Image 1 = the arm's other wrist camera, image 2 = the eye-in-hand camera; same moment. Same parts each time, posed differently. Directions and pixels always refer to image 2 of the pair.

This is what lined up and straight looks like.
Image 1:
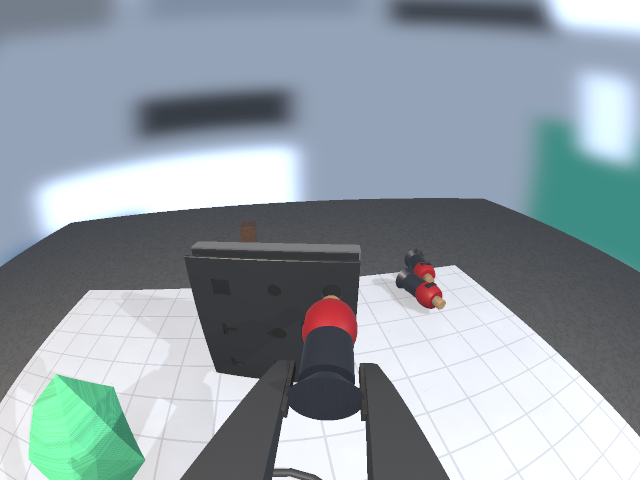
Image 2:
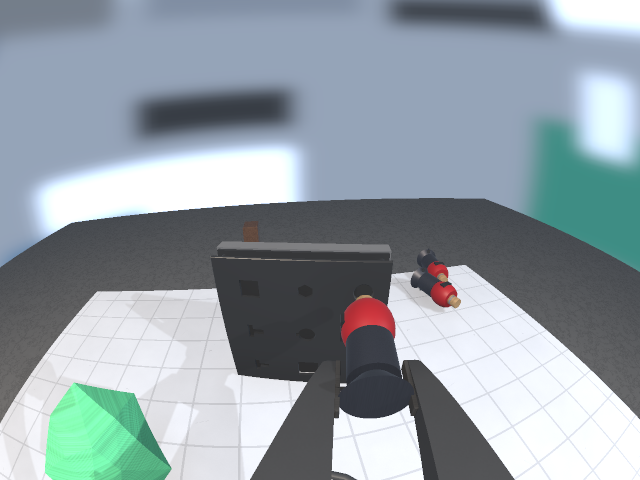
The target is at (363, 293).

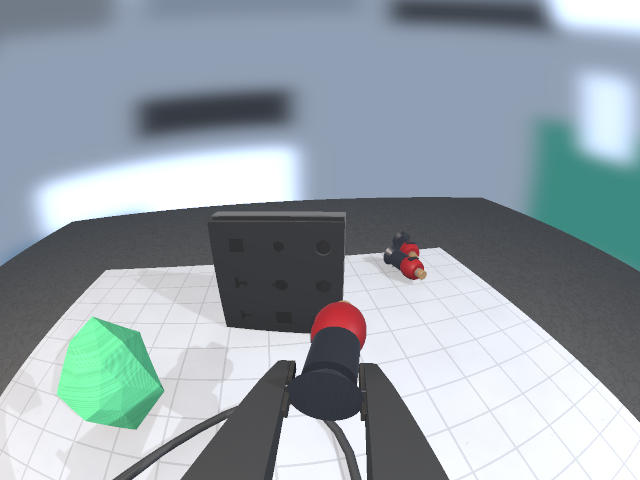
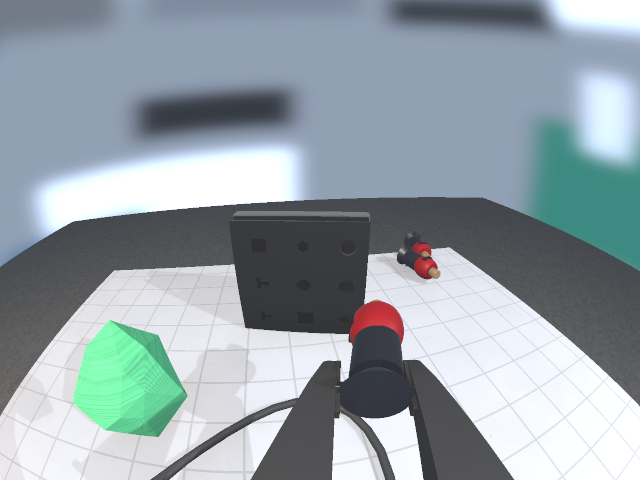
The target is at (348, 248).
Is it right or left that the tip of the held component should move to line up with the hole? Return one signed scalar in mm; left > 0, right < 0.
13.9
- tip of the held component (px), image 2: (376, 307)
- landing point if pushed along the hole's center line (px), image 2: (367, 260)
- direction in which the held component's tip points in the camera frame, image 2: [0.18, -0.29, 0.94]
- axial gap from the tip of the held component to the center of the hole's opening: 68.2 mm

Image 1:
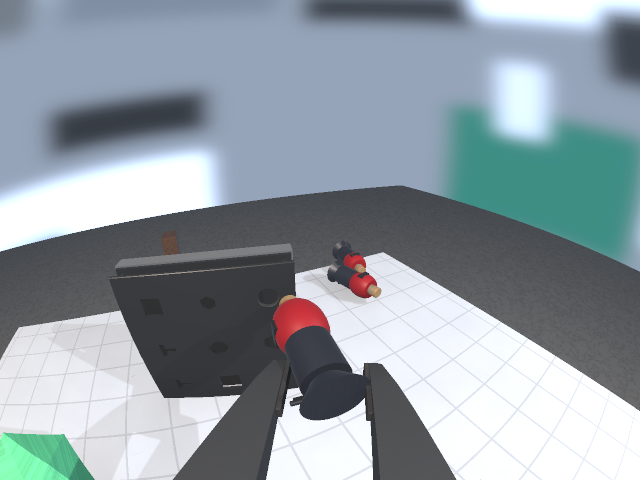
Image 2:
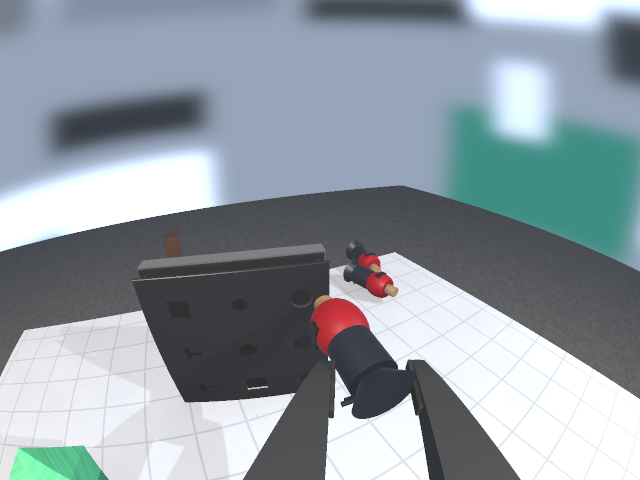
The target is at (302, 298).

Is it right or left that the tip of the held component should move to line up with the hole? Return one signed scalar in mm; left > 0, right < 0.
10.7
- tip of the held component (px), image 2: (323, 303)
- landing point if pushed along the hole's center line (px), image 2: (320, 298)
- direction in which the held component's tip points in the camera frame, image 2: [-0.35, -0.37, 0.86]
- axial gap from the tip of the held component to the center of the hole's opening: 5.8 mm

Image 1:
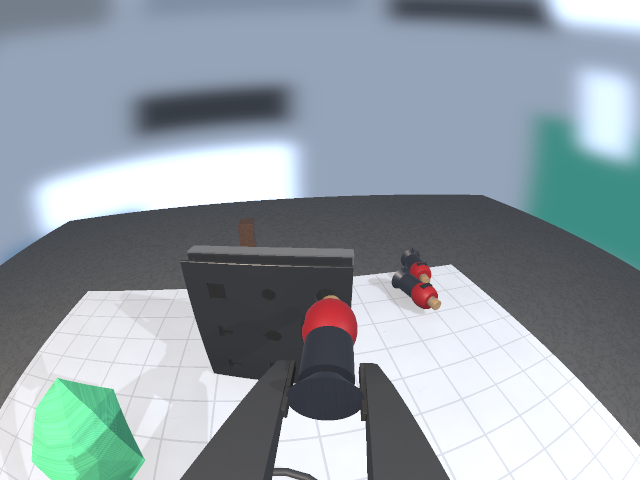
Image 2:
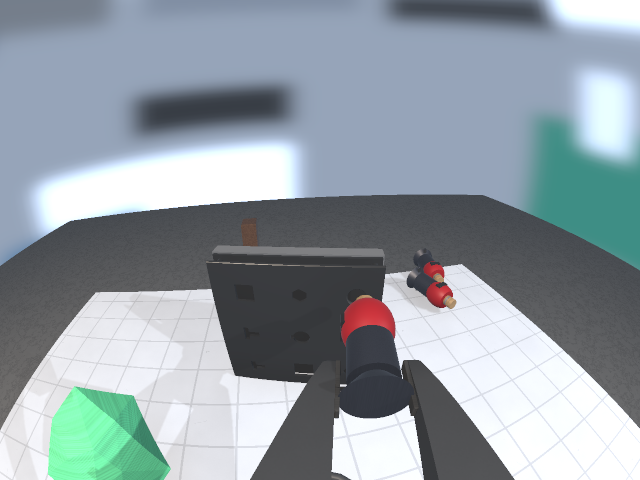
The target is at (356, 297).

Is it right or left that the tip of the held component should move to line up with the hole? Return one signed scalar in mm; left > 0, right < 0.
4.5
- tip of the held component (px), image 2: (364, 302)
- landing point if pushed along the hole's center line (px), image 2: (363, 292)
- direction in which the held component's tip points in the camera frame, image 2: [0.07, -0.36, 0.93]
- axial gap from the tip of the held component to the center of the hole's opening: 11.1 mm

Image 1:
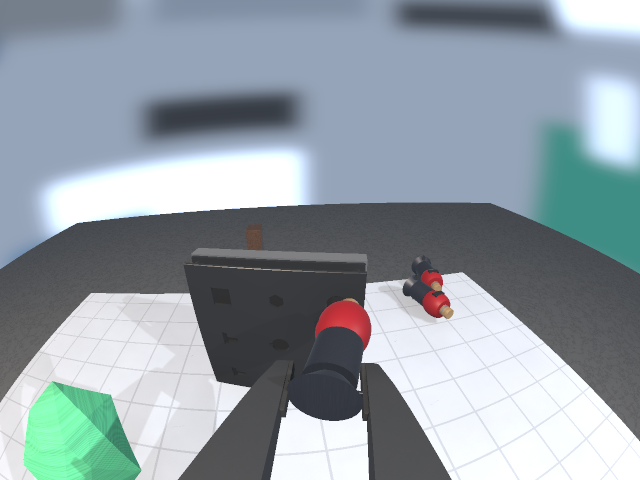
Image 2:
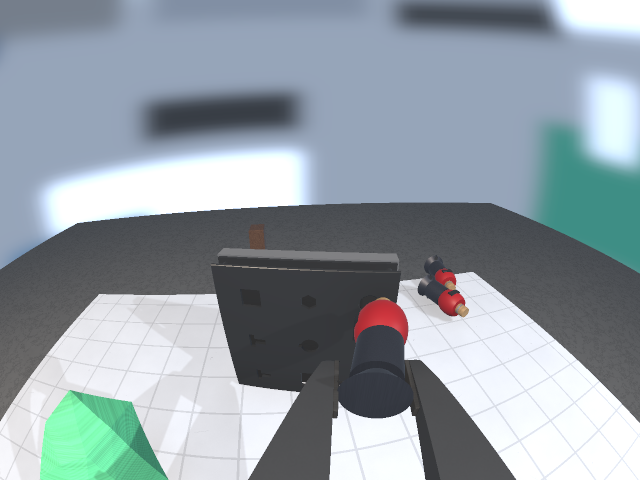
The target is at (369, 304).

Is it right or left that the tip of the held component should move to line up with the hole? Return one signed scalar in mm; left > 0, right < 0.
8.0
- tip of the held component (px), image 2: (382, 305)
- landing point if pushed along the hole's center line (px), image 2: (382, 304)
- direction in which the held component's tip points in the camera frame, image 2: [0.23, -0.32, 0.92]
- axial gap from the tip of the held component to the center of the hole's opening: 1.0 mm
